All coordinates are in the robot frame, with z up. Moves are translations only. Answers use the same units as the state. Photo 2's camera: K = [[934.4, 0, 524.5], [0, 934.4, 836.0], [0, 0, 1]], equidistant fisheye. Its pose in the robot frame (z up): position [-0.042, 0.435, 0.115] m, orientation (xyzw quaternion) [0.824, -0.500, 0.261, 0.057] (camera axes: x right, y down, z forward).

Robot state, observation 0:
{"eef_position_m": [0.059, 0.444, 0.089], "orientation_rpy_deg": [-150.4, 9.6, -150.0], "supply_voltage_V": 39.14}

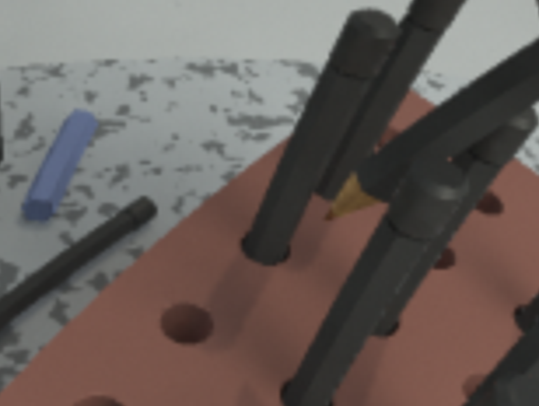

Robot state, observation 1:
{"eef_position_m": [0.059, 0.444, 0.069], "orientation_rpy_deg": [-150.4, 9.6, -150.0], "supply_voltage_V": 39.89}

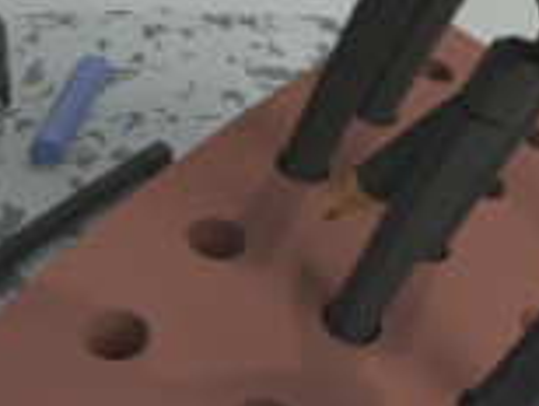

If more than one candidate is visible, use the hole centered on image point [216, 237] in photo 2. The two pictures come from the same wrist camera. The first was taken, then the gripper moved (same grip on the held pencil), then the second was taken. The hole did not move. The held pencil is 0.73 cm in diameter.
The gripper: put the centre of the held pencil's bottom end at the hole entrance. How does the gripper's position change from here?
[-0.008, 0.011, -0.006]
